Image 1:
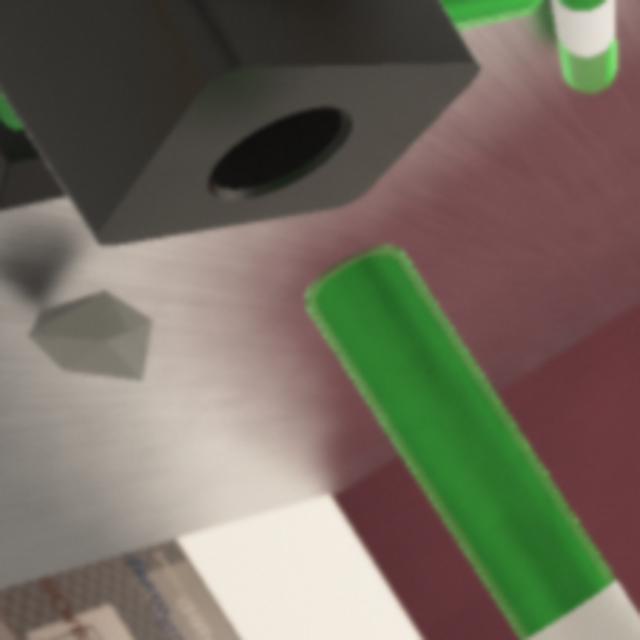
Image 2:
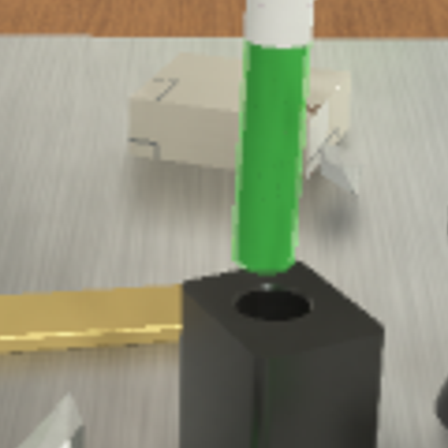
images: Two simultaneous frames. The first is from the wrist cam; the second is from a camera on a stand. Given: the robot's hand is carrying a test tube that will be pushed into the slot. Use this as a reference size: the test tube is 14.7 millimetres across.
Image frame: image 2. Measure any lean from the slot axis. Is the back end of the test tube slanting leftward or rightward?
It slants rightward.
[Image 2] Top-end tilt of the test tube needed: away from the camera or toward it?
The top end needs tilting 3° toward the camera.
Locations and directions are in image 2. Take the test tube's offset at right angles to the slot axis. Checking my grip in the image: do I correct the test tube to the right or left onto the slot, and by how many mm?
Right, 2.7 mm
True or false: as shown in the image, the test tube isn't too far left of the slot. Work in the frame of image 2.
False
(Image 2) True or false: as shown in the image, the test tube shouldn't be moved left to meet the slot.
True
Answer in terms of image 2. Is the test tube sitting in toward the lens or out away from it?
in
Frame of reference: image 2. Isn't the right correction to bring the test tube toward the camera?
No
